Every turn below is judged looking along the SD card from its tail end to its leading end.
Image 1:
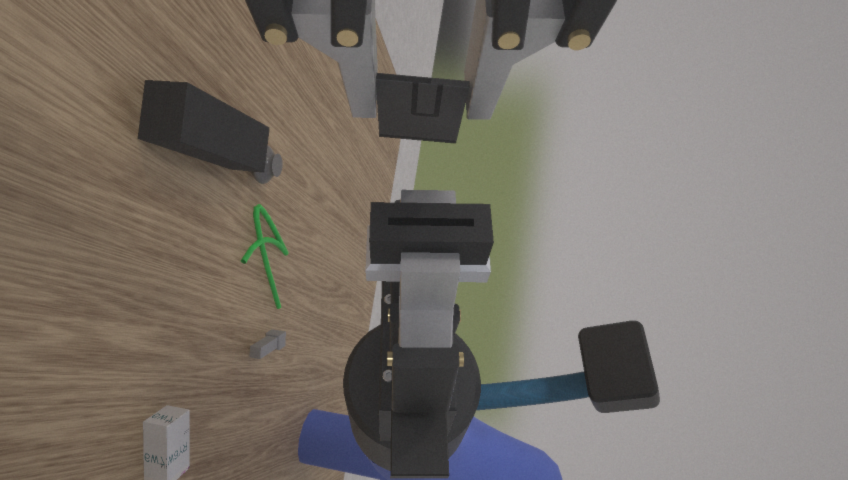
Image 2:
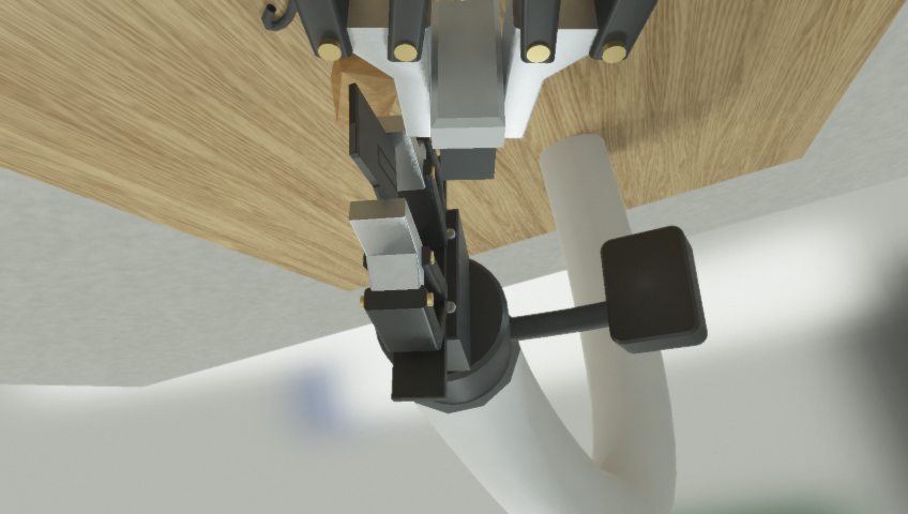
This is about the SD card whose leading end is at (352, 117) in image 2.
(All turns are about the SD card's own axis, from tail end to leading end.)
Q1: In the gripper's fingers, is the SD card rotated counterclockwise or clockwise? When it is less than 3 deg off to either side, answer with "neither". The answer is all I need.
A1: clockwise

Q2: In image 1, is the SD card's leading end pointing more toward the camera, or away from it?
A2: away
